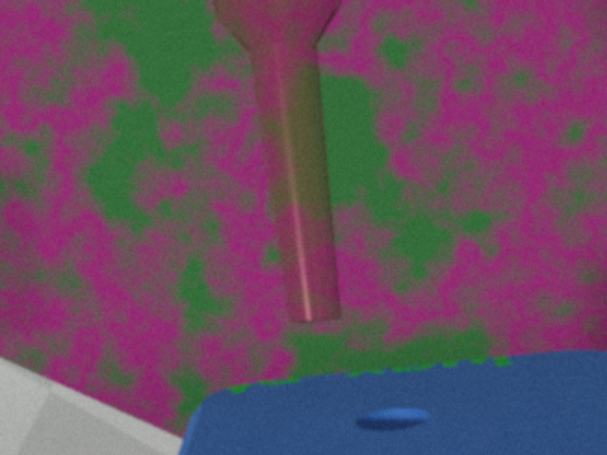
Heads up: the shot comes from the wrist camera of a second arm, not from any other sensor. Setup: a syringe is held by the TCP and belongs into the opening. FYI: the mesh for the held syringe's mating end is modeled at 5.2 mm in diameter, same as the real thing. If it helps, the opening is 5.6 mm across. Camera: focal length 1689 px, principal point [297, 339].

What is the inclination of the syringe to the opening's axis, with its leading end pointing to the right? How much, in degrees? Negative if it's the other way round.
0

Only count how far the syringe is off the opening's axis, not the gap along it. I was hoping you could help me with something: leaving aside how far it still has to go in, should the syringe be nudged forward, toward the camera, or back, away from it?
forward

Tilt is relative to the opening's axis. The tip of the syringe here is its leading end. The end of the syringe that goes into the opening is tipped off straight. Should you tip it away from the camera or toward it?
away

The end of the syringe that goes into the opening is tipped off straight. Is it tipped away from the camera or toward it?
toward

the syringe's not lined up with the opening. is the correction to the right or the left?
to the right

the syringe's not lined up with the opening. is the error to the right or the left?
to the left

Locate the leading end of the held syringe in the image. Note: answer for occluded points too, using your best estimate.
[314, 320]

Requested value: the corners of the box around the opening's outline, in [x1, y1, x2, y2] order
[355, 408, 429, 430]

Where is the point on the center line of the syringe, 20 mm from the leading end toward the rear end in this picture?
[284, 64]

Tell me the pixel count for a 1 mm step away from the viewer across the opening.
3.8

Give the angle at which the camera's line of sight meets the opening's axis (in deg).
73°

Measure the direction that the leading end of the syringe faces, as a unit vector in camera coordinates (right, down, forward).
[0.11, 0.99, -0.03]

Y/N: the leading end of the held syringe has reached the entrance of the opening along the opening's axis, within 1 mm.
no

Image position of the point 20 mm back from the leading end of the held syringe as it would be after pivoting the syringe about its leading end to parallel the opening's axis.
[284, 60]

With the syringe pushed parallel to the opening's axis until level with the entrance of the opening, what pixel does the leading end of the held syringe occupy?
[324, 405]

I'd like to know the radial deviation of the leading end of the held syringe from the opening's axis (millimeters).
7.7 mm
